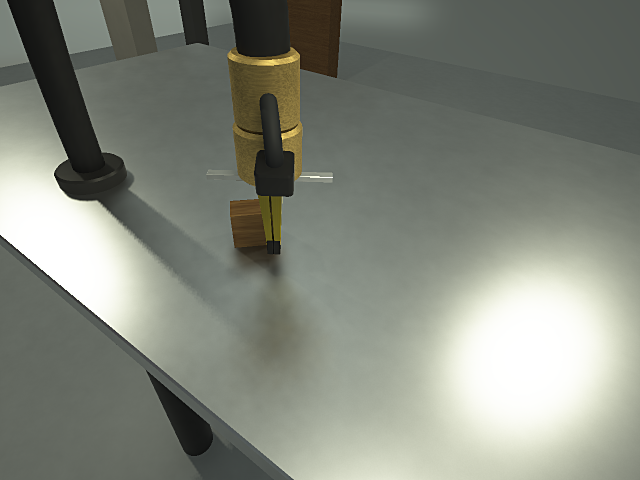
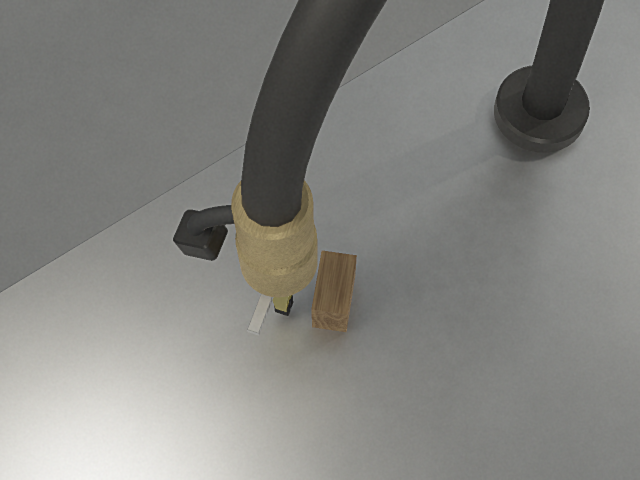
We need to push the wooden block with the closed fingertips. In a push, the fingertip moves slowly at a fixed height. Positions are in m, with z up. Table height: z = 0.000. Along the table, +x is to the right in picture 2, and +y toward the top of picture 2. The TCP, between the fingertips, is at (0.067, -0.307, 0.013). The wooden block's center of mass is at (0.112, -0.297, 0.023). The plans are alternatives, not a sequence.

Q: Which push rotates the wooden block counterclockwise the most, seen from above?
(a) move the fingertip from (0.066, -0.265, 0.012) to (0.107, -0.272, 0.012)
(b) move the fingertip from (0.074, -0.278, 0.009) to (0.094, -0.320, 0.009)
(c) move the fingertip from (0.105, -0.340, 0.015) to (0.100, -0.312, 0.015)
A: (b)

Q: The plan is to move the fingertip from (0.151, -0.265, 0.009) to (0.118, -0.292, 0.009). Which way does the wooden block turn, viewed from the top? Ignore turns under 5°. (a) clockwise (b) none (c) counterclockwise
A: c

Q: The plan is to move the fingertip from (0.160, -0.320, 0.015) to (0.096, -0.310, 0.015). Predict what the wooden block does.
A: It slides, and turns clockwise by about 55° (seen from above).

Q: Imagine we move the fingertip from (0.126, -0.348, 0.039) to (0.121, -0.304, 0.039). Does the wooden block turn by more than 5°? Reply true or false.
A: true

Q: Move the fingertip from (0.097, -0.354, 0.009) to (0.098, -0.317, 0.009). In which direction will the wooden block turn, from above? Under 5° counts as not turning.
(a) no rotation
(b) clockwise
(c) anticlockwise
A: b
